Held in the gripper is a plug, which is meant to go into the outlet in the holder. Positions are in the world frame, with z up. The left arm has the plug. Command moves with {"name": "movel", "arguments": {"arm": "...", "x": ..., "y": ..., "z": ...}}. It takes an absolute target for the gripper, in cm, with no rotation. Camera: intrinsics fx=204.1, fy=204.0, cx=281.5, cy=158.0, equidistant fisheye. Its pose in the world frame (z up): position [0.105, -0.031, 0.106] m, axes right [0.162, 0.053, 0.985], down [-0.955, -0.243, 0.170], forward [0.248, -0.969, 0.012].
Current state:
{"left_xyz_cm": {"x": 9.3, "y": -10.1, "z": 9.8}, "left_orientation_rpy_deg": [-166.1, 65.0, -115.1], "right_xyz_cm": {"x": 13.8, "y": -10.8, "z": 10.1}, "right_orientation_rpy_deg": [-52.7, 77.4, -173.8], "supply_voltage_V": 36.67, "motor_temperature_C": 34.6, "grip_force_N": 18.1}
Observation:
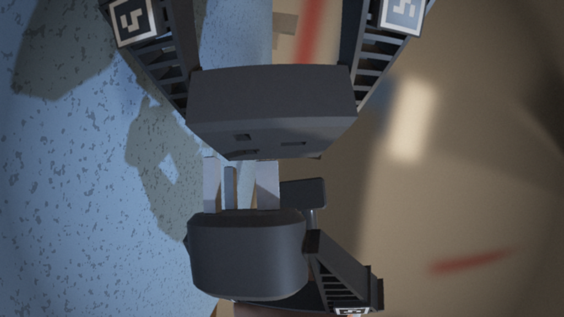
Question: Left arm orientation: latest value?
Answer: [-166.1, 65.0, -115.1]

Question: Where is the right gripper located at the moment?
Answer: {"x": 13.8, "y": -10.8, "z": 10.1}

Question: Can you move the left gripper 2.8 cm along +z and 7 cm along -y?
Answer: {"name": "movel", "arguments": {"arm": "left", "x": 9.3, "y": -17.1, "z": 12.6}}
